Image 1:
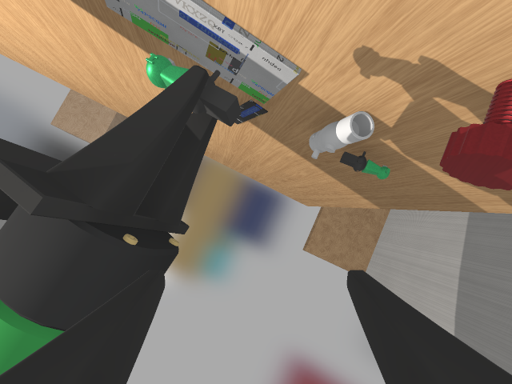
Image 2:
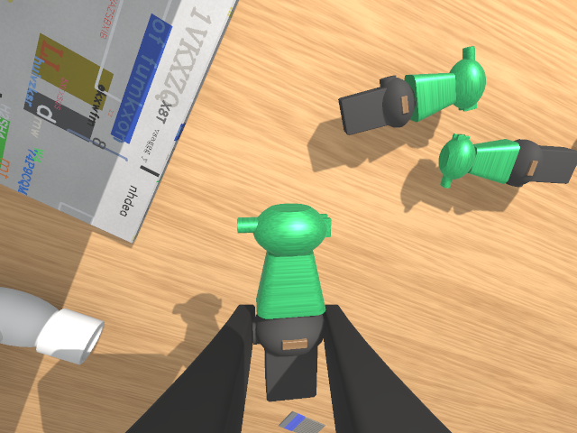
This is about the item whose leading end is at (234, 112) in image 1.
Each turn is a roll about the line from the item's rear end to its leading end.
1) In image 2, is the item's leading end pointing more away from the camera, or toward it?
away
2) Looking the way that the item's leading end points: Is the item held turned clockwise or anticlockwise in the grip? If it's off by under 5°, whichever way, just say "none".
anticlockwise
